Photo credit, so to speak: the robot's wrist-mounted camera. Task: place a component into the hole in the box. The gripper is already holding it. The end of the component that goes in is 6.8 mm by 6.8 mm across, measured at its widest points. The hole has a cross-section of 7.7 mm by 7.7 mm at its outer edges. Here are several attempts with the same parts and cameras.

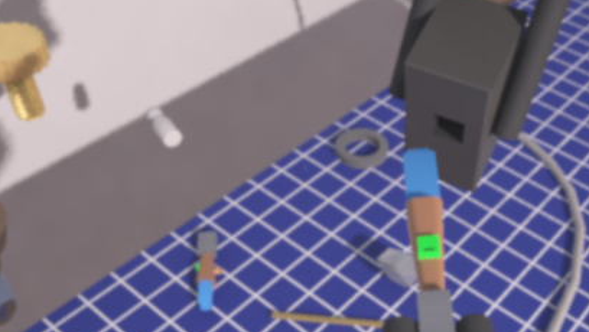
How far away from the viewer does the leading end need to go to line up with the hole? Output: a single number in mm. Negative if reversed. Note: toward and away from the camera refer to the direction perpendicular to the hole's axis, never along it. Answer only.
4.0
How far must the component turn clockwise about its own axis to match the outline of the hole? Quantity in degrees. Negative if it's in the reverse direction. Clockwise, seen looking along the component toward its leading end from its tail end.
4.5

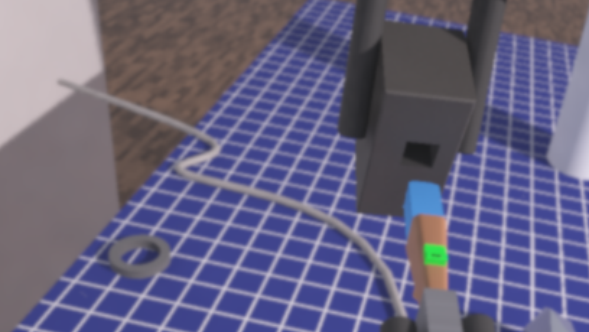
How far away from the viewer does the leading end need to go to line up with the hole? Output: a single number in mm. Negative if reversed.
-5.1
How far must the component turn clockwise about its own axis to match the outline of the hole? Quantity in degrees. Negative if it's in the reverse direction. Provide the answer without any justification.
0.6

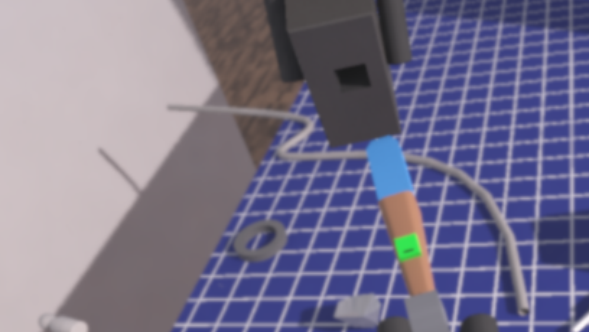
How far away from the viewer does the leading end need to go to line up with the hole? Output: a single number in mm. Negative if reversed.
5.3
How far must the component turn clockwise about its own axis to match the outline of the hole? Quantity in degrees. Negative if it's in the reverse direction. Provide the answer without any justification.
3.8

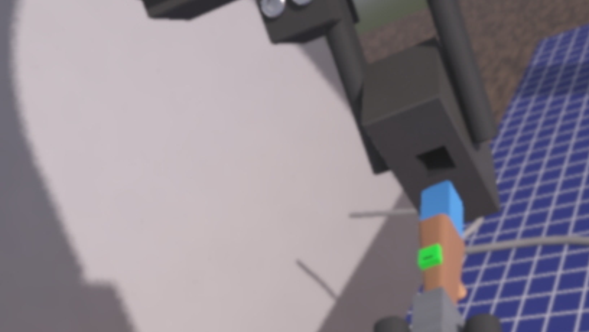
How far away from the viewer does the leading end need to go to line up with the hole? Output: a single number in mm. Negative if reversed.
0.8
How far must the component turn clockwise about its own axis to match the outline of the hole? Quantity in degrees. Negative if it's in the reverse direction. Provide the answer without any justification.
2.3

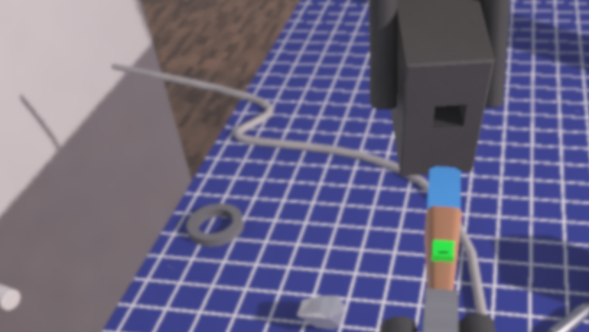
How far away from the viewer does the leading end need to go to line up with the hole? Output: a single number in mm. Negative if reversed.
2.4
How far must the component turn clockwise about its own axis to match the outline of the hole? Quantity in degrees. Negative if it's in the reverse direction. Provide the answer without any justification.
0.0

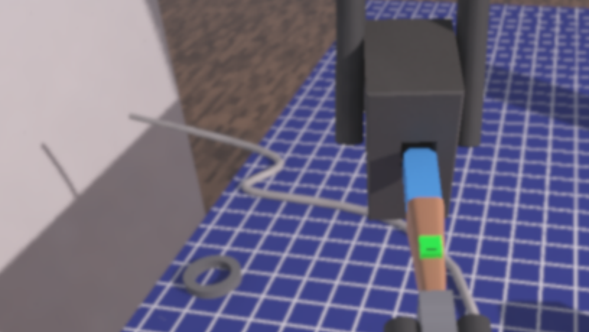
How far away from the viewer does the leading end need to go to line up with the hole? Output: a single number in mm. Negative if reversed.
0.0
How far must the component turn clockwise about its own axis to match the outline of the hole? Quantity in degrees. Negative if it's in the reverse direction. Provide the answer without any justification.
0.0

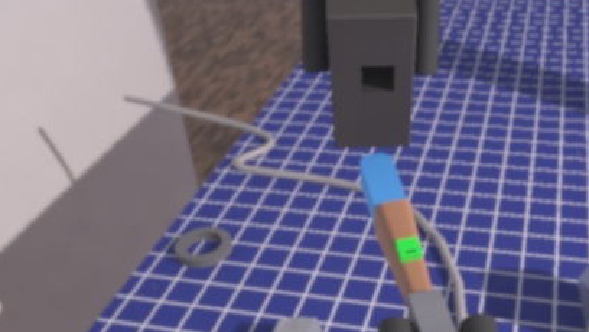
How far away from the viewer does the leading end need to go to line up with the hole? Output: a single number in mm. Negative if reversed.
-2.8
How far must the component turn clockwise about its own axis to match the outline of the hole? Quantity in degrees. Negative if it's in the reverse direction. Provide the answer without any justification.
-0.6

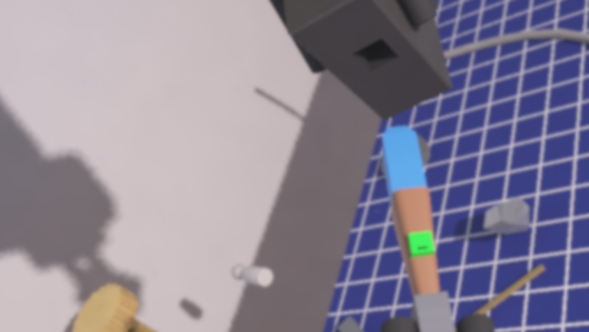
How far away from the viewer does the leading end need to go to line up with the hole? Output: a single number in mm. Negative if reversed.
0.4
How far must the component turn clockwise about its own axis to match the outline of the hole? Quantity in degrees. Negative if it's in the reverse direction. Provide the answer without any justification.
-31.9
